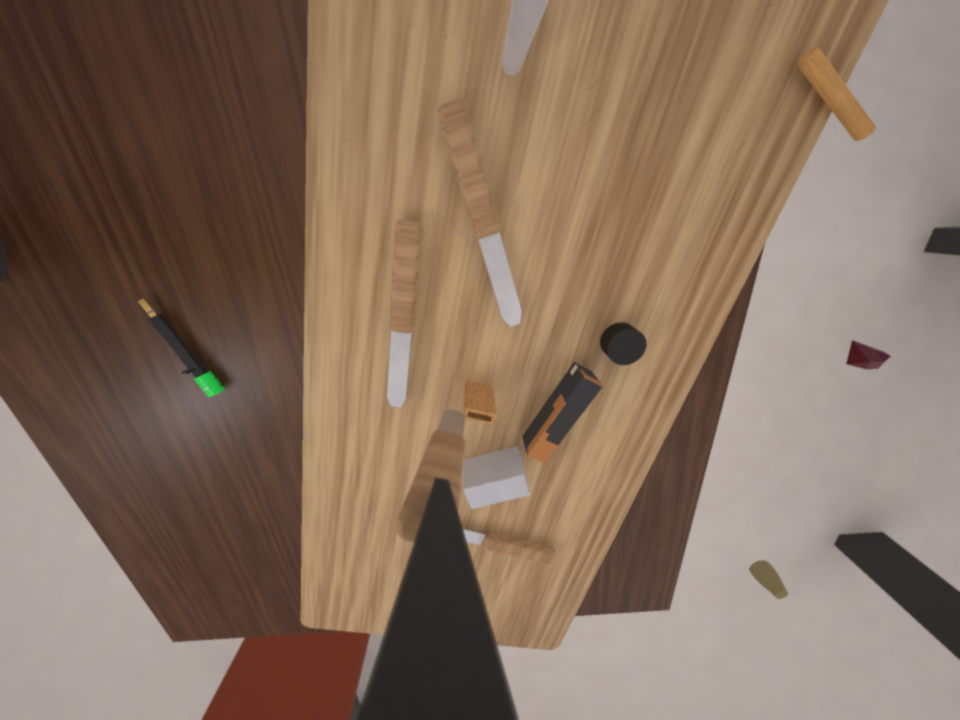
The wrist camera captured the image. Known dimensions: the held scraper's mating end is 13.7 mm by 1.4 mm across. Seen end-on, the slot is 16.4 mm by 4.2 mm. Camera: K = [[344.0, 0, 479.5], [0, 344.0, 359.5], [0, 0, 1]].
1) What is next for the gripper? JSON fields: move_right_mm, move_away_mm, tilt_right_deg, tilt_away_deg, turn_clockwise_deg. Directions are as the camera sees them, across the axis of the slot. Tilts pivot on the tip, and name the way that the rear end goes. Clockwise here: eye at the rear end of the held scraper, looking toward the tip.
{"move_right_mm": 15.9, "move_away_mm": 4.8, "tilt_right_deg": 1, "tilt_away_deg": 18, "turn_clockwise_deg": 0}
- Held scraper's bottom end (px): (455, 410)
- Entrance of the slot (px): (479, 416)
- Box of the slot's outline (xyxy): [466, 411, 492, 422]
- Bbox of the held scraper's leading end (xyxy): [450, 408, 460, 412]
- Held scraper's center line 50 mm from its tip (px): (449, 435)
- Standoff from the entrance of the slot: 0.6 mm
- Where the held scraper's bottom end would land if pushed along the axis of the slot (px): (455, 410)
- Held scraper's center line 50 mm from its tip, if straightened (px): (451, 462)
